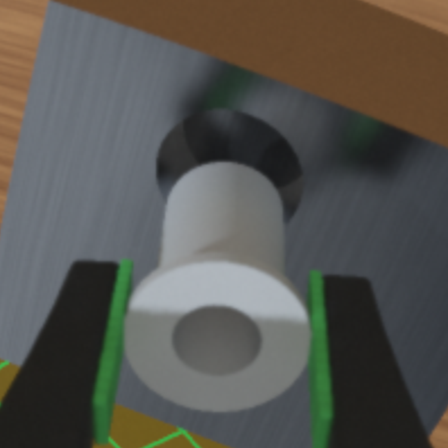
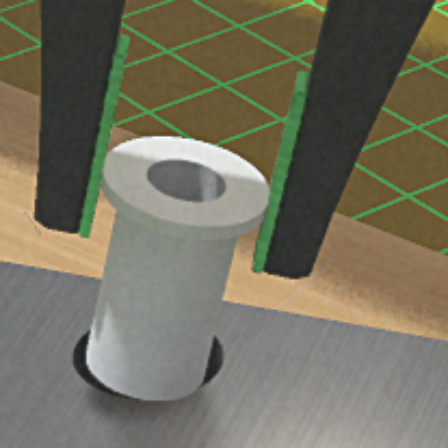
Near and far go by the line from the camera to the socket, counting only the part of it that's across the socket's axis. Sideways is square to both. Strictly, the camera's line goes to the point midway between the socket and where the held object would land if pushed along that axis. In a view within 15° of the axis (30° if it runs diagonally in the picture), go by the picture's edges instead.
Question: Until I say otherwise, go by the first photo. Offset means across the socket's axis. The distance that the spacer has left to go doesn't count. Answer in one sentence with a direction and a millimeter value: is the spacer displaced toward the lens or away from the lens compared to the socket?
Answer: It is displaced 4.5 mm away from the lens.

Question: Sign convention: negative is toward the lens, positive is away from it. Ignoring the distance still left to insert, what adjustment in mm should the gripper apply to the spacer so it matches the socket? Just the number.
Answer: -4.5

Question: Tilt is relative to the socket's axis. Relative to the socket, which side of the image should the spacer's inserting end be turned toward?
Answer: Right

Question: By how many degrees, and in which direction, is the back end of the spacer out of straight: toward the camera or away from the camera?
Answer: 4°, toward the camera

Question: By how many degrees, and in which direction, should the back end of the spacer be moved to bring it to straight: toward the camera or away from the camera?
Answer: 4°, away from the camera
